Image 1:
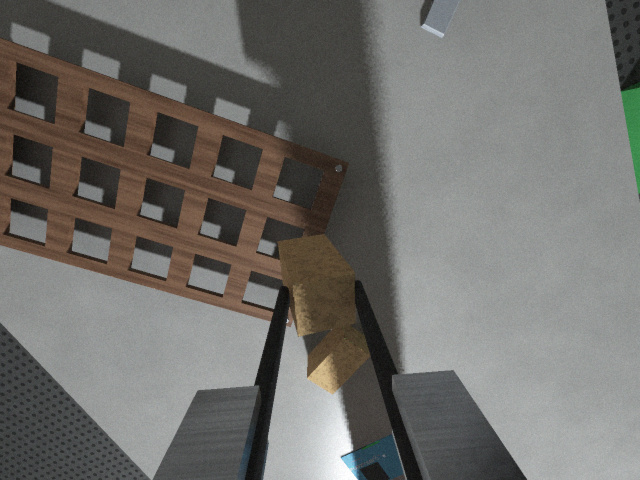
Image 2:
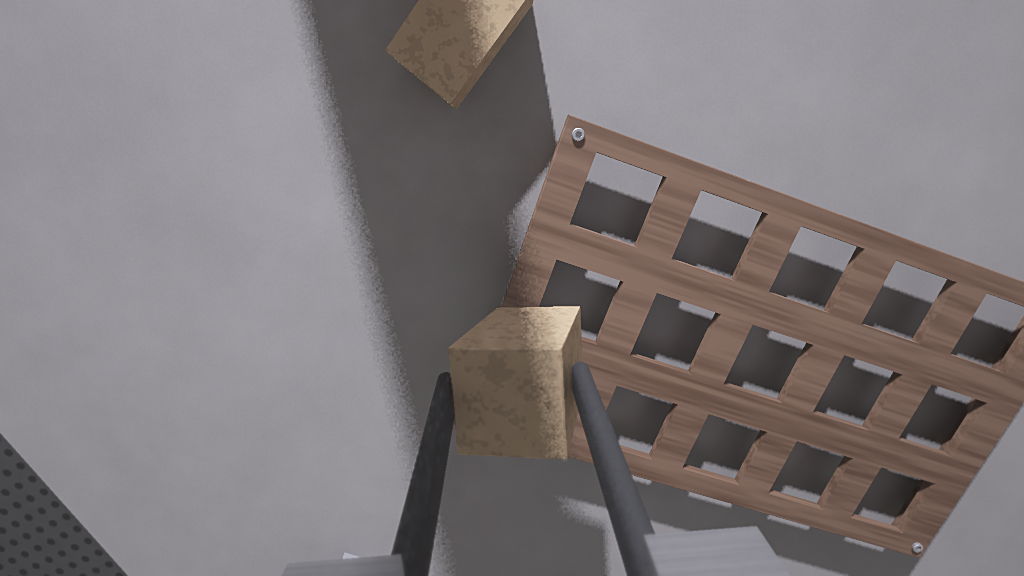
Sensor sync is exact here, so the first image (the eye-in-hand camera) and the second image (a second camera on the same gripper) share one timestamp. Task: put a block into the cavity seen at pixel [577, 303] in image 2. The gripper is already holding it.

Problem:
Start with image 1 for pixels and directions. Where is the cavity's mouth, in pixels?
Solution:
[280, 241]
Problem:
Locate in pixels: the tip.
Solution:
[303, 258]
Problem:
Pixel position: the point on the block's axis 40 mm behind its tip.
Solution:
[321, 296]
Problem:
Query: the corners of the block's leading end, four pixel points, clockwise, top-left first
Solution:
[277, 240], [324, 233], [326, 274], [282, 282]
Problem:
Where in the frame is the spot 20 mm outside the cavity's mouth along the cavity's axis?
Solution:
[276, 249]
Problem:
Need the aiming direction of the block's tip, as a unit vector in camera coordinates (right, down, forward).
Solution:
[-0.26, -0.36, 0.89]
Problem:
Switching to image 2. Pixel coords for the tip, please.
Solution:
[540, 347]
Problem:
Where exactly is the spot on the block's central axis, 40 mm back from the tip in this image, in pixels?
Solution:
[513, 393]
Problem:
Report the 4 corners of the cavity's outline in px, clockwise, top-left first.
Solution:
[556, 259], [623, 281], [597, 345], [532, 324]
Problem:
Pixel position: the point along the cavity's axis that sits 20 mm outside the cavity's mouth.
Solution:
[585, 320]
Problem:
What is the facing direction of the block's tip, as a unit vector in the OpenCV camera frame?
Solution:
[0.22, -0.16, 0.96]
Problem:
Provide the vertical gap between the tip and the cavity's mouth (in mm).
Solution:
41.3 mm
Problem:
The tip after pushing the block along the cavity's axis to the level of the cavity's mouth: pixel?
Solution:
[532, 307]
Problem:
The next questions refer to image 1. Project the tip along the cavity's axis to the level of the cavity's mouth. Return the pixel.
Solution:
[305, 238]
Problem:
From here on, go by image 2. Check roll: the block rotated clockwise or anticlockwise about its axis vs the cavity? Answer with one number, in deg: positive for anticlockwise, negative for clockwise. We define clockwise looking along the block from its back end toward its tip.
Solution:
23
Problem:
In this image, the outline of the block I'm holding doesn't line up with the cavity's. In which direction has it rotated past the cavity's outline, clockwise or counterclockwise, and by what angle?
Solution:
Counterclockwise, 23°.
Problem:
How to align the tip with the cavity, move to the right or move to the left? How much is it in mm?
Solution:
right, 17.4 mm
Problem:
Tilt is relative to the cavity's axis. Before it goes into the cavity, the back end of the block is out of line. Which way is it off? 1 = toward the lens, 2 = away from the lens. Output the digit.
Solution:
1
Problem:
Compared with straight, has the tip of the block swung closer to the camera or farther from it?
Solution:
farther
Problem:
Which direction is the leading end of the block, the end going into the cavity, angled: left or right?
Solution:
right
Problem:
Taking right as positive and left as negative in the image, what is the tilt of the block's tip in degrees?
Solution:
11°
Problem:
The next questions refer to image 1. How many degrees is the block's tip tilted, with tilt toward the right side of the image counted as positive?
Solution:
-15°
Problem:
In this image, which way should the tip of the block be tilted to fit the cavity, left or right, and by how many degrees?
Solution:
Right, 15 degrees
